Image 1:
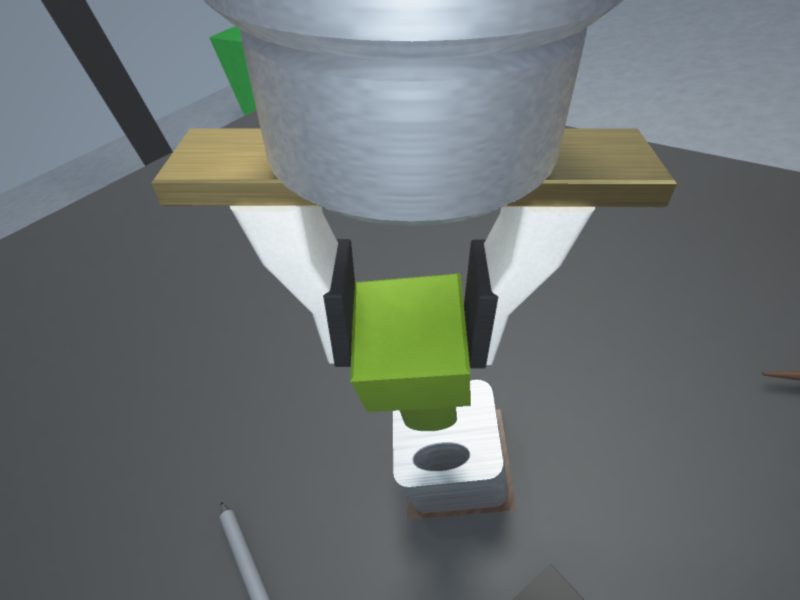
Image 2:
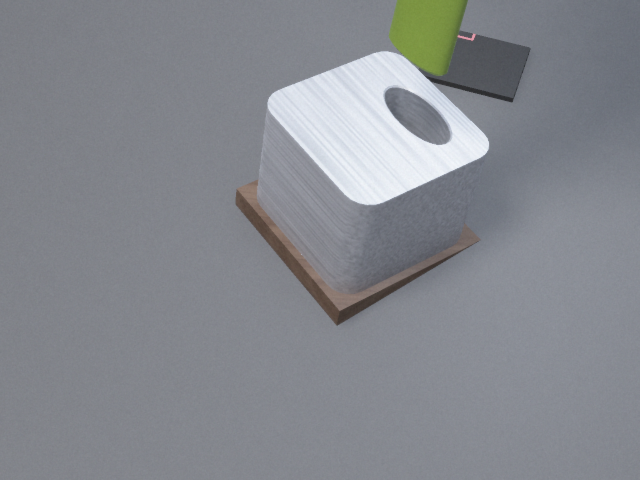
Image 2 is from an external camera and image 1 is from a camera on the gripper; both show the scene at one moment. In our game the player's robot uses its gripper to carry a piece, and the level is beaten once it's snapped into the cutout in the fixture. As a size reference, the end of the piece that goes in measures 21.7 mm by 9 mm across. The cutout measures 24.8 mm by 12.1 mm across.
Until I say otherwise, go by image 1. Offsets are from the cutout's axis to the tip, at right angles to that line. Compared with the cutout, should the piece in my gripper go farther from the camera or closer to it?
It should go closer to the camera.
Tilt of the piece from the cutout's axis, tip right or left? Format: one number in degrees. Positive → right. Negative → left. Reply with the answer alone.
-3
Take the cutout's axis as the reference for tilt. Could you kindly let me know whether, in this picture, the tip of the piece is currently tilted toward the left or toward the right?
The tip is tilted toward the left.
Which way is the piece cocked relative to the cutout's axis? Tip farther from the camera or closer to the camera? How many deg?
9° farther
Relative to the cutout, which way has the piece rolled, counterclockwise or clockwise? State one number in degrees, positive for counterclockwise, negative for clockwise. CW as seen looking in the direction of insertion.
-1
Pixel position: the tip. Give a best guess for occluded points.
(430, 421)
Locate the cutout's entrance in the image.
(440, 456)
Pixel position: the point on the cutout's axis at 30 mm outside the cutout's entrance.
(428, 426)
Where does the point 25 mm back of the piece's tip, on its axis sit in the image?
(425, 399)
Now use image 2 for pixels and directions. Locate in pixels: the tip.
(416, 56)
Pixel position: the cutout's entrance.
(417, 114)
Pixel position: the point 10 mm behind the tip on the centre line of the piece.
(425, 22)
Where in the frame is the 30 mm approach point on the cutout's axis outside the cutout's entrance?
(439, 27)
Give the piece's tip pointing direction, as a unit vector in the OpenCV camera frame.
[-0.17, 0.76, 0.63]
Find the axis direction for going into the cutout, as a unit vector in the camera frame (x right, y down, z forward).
[-0.12, 0.65, 0.75]
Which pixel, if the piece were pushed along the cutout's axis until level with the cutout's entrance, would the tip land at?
(401, 121)
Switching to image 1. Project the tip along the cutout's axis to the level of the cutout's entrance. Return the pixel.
(440, 444)
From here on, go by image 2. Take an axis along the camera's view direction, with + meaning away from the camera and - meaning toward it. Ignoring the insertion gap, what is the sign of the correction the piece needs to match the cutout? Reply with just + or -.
+
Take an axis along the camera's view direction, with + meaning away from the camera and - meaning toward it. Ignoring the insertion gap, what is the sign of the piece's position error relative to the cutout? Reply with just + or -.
-
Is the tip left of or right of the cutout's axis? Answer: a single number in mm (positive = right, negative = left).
-3.8
